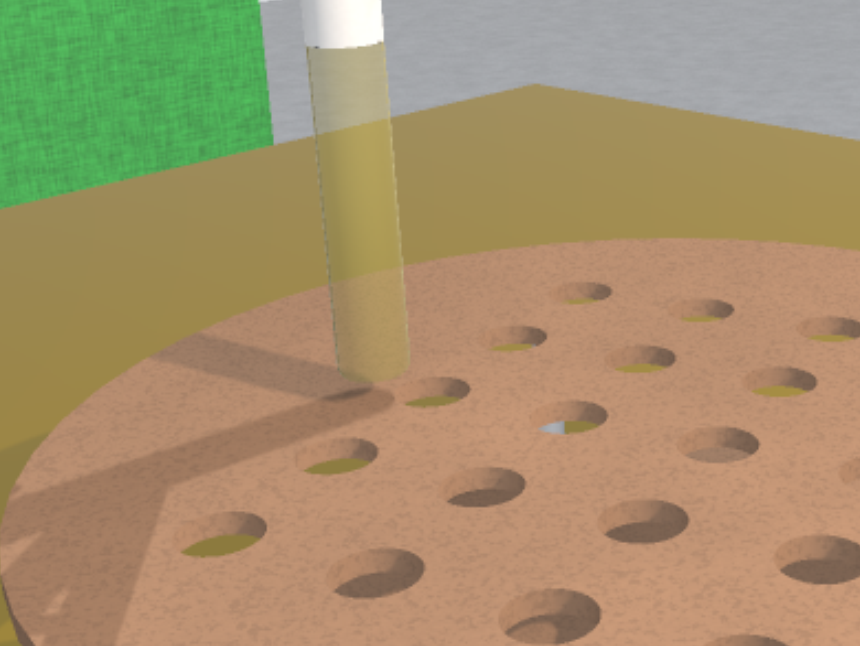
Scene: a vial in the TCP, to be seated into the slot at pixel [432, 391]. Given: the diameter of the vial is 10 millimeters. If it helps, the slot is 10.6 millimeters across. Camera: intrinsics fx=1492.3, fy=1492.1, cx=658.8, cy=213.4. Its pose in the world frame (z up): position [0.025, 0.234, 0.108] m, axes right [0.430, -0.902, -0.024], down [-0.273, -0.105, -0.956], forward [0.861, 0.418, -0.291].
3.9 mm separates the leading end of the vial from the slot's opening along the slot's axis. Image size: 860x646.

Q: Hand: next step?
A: Move the vial 7.6 mm right. Then push it straight in.

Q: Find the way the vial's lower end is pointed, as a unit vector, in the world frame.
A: [-0.01, -0.02, -1.00]

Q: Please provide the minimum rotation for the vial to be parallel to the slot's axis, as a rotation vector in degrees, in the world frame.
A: [1, -1, 0]

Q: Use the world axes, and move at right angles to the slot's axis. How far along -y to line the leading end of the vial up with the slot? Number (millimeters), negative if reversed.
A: 6.2

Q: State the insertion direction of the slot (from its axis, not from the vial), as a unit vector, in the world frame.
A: [0.00, 0.00, -1.00]

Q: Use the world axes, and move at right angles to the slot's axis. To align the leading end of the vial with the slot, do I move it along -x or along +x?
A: +x
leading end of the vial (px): (374, 370)
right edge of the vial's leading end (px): (407, 367)
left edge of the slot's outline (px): (393, 395)
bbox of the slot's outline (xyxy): [393, 376, 470, 407]
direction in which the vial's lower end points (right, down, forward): [0.03, 0.96, 0.27]
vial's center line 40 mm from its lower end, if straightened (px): (350, 85)
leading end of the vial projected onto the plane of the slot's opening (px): (376, 396)
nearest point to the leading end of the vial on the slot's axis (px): (430, 365)
